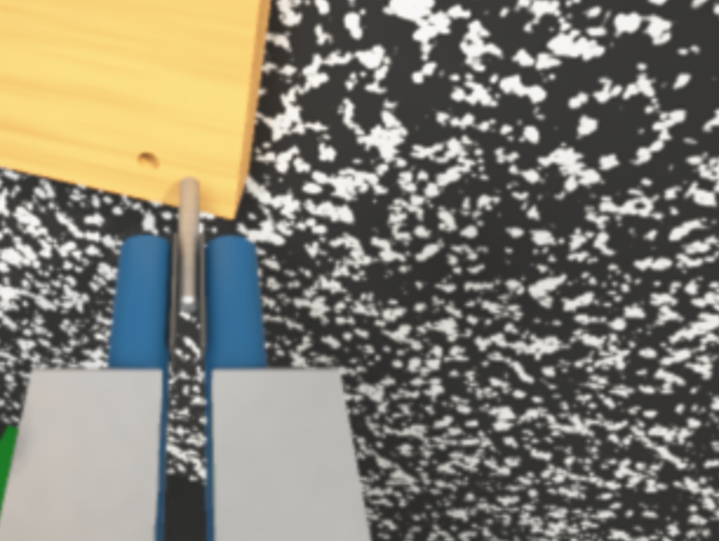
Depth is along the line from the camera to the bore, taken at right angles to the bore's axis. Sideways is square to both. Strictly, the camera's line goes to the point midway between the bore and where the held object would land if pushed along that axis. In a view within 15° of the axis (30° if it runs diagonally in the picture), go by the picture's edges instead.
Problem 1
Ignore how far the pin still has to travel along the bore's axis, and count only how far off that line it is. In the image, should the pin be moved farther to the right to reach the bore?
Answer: No
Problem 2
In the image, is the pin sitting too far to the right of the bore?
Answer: Yes
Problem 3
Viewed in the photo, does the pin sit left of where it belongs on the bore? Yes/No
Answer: No
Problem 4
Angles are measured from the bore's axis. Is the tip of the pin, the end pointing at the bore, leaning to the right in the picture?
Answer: No
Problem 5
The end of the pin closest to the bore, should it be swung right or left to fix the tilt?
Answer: It should be swung right.
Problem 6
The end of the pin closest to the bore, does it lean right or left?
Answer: It leans left.
